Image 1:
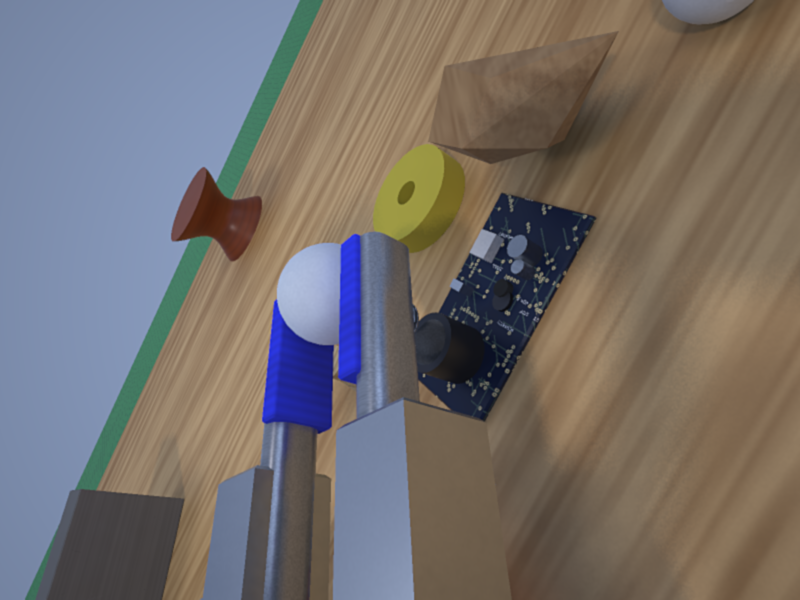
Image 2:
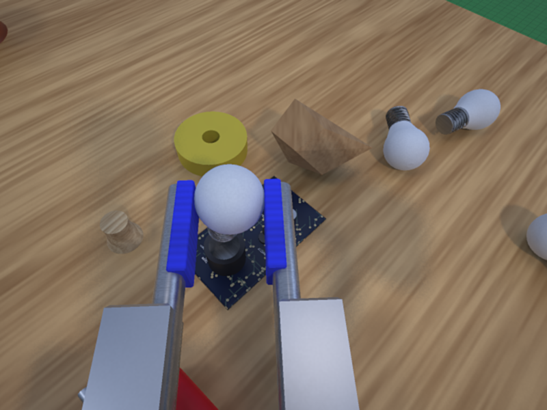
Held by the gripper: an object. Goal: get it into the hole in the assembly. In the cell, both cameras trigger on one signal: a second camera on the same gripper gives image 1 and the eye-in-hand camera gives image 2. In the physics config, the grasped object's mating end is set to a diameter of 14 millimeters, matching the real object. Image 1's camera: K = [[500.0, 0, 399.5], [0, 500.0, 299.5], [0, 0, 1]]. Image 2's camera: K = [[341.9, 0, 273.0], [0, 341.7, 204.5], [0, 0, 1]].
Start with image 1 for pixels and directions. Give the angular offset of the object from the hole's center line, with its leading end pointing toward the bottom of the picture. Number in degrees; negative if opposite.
0
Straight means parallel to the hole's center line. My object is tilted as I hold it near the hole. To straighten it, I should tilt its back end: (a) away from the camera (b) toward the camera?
a
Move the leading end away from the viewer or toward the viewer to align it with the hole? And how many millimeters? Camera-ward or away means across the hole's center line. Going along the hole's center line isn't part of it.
toward, 1.8 mm
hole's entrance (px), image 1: [428, 342]
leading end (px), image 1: [401, 322]
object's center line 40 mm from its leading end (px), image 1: [298, 282]
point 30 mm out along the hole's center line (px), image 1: [349, 311]
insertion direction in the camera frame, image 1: [0.75, 0.32, 0.58]
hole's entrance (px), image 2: [224, 245]
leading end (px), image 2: [222, 228]
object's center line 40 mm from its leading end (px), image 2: [233, 187]
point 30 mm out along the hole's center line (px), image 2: [218, 211]
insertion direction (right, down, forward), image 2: [-0.04, 0.54, 0.84]
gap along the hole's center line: 11.0 mm
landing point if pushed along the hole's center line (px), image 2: [224, 239]
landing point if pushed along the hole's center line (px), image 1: [427, 333]
